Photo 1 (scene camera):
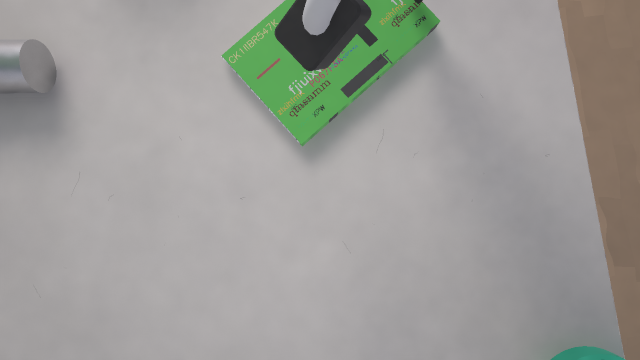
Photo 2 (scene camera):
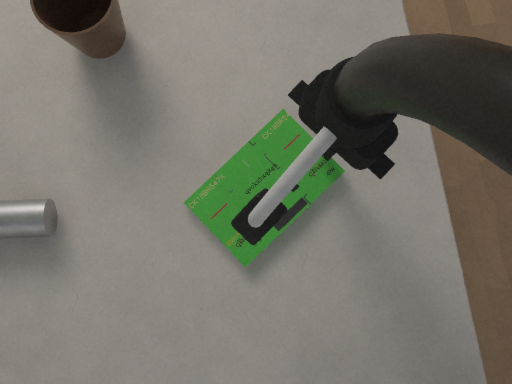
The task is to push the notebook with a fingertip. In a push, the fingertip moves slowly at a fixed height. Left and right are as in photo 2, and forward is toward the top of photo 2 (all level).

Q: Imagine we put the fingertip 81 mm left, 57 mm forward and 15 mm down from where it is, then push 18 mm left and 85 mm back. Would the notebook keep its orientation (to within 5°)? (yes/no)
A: no

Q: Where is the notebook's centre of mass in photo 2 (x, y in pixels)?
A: [264, 187]
